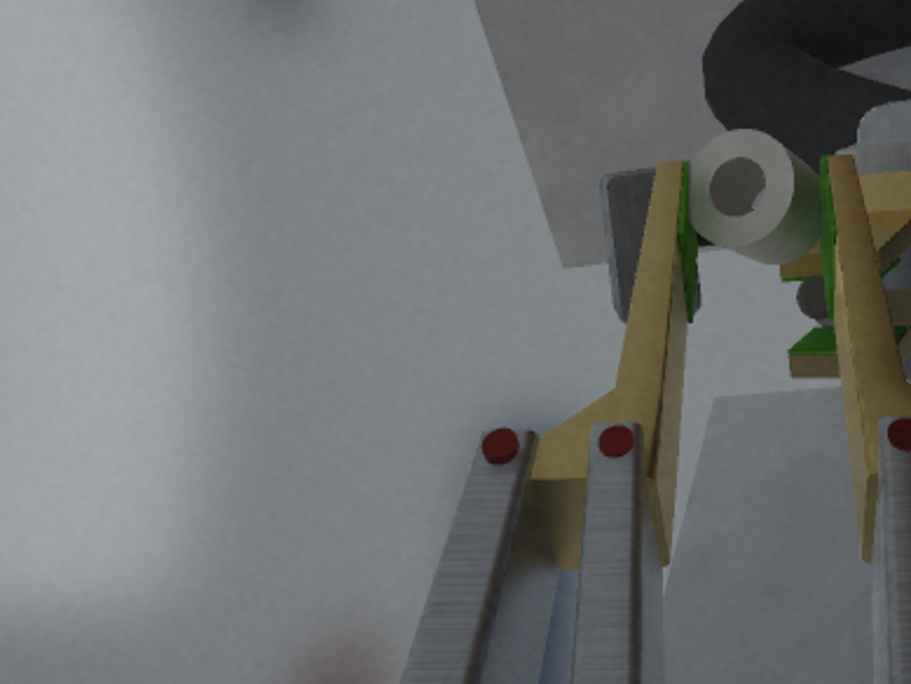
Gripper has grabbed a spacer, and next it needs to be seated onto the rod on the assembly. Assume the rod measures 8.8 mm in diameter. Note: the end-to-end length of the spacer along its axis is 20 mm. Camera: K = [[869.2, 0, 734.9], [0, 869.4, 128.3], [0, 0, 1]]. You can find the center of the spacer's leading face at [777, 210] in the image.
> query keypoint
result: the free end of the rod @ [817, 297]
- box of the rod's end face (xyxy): [802, 281, 832, 312]
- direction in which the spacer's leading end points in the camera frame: [0.41, 0.30, 0.86]

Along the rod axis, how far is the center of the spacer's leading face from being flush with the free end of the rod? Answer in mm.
Unclear when looking along the axis: about 0 to 10 mm. A look from the side would settle it.
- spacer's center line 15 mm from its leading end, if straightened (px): [762, 202]
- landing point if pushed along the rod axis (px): [779, 212]

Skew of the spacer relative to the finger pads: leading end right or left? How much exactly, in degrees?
right, 21.9°

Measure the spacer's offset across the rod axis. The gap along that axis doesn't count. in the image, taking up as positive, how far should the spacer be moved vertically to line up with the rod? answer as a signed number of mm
-17 mm

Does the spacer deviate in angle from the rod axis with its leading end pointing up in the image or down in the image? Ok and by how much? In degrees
down, 7.3°

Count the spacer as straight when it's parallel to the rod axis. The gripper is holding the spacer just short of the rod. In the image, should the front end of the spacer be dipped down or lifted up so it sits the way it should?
up
